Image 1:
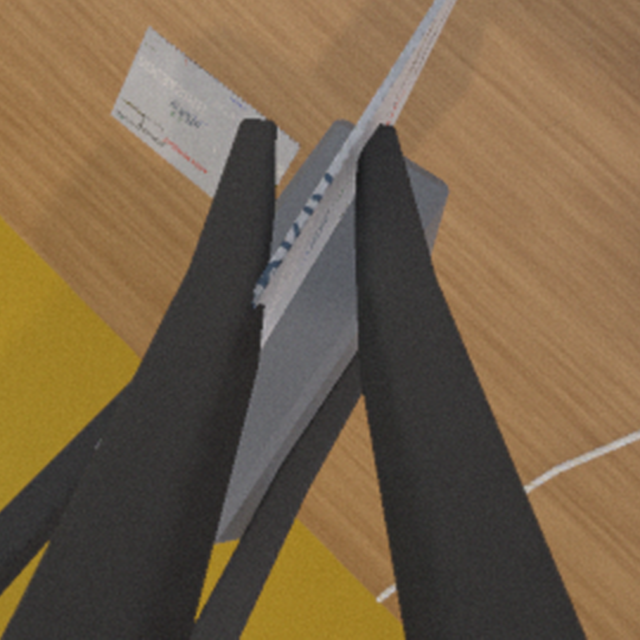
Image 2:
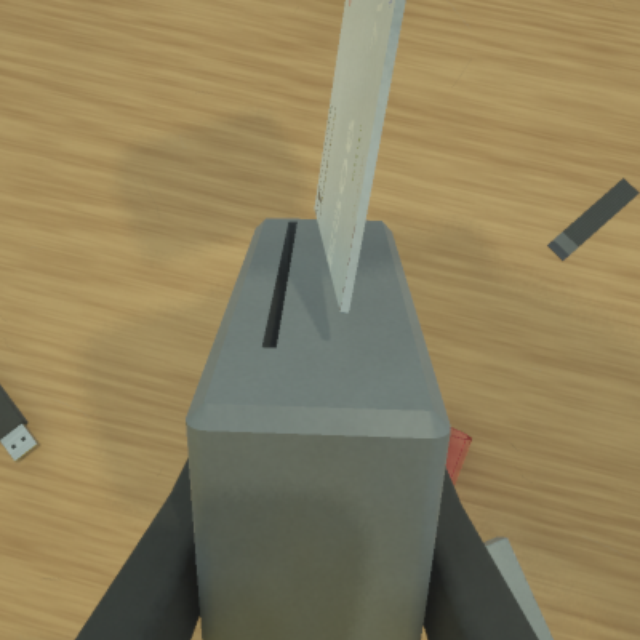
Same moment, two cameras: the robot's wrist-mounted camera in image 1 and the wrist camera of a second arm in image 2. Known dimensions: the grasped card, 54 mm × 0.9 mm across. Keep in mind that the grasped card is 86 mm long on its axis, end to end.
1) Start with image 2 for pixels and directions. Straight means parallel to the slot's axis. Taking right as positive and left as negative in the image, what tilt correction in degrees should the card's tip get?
7.2°

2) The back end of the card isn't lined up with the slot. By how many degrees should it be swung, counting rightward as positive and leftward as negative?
-7.2°

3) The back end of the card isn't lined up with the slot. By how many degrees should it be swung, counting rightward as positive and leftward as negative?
-7.2°

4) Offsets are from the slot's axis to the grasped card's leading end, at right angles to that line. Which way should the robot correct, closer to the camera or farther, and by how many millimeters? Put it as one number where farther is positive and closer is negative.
+2.5 mm

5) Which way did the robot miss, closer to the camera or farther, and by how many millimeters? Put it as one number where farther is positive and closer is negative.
-2.5 mm

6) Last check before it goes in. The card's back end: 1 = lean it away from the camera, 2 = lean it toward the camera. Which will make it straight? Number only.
2

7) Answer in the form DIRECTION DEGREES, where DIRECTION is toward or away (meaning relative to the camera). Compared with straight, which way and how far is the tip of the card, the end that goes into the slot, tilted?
toward 2.7

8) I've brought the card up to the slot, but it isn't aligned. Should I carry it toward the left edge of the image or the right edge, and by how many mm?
The left edge, 6.1 mm
